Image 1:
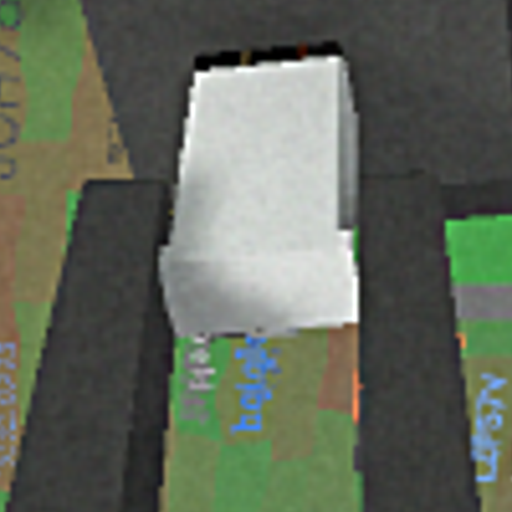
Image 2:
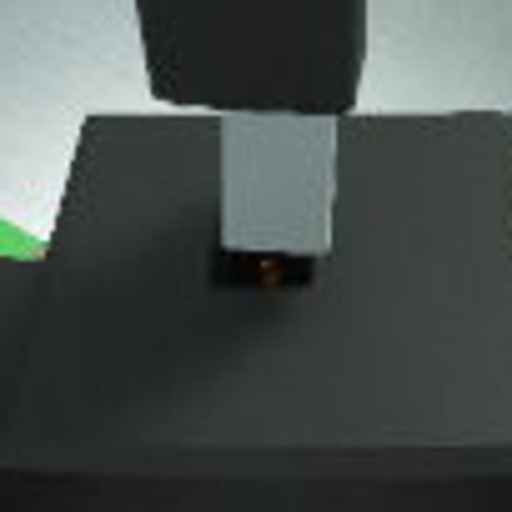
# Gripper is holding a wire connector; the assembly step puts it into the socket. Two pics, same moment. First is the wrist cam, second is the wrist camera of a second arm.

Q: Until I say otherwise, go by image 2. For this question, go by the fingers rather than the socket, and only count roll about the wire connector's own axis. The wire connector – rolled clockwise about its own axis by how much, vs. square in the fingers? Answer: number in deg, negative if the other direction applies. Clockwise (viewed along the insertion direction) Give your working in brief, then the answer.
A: Across its tip, its midline runs from (229, 190) to (331, 196)
Square in the fingers, that would run from (230, 187) to (331, 199)
So it's rolled about 6° counterclockwise
=> -6
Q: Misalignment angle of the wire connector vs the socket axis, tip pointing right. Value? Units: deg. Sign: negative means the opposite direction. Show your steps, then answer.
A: Tip at (280, 193)
10 mm back along its center line: (283, 97)
If it were straight, that would be at (272, 97)
The difference has a component of 10.2 px right
At about 12.62 px/mm, that's 10.2 / 12.62 = 0.8 mm
Its back end leans asin(0.8 / 10) = 5° that way, so its tip points left
=> -5
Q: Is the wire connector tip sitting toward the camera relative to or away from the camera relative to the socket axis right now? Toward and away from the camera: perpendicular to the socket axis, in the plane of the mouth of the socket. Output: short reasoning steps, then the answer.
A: Image 2: tip at (280, 193), socket at (265, 227)
Image 1: tip at (275, 96), socket at (272, 80)
Let g be the gap along the axis, d the offset away from image 2's camera, and s the offset to the right in image 2
s ≈ 1.5 mm
In image 2 it looks 2.8 mm out along the axis: 0.75 g + 0.66 d - 0.01 s = 2.8
In image 1 it looks 0.4 mm across the axis (right is positive): -0.95 d - 0.32 s = 0.4
Solving: g = 4.6 mm, d = -0.9 mm
=> toward
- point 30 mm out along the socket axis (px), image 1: (260, 301)
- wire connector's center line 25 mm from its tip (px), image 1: (262, 268)
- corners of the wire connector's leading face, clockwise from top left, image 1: (193, 70), (344, 54), (356, 122), (210, 137)
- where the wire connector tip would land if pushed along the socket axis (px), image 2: (283, 233)
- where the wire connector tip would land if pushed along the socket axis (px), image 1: (277, 67)
